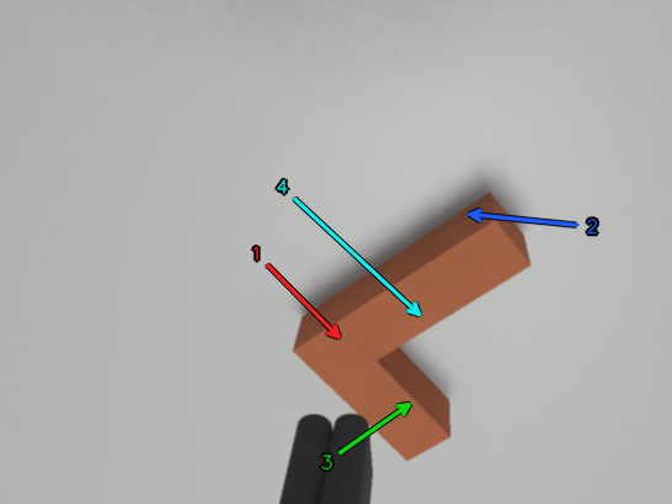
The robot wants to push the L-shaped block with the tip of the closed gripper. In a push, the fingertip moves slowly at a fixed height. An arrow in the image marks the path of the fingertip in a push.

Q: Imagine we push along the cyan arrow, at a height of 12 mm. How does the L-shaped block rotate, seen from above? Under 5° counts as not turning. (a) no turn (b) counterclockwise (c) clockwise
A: c
